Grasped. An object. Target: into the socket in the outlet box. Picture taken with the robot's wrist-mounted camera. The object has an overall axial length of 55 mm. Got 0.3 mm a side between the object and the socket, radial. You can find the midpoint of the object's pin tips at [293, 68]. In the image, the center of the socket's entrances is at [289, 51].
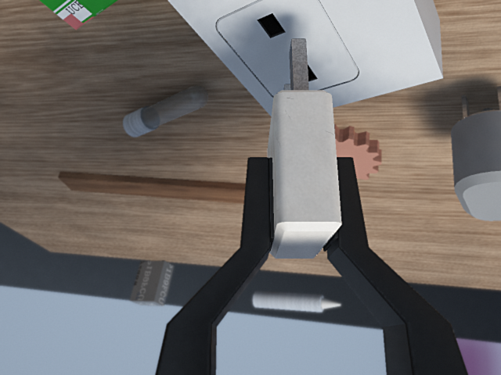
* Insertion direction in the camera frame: [0.16, -0.88, 0.45]
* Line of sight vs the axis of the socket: 45°
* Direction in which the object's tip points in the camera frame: [0.00, -0.94, 0.33]
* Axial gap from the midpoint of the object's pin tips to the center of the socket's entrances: 8 mm
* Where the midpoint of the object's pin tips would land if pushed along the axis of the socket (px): [296, 48]
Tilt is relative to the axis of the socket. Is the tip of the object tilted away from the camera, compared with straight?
No
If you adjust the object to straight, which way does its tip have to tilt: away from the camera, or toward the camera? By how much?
Away from the camera, 8 degrees
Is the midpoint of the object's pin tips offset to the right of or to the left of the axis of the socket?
Right
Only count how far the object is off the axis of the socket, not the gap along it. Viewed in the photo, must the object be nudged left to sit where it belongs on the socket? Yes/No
Yes
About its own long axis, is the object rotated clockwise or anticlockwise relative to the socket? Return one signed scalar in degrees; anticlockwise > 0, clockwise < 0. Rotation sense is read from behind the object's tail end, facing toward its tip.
-35
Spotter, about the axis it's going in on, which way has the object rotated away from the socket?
Clockwise
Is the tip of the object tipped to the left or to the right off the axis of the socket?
Left
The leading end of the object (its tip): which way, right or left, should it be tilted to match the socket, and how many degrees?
Right, 9°
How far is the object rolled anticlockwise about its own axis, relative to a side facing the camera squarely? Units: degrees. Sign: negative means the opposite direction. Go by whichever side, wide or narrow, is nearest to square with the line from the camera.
-8
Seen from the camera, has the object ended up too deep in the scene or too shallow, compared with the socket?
Too shallow
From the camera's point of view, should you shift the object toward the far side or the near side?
The far side
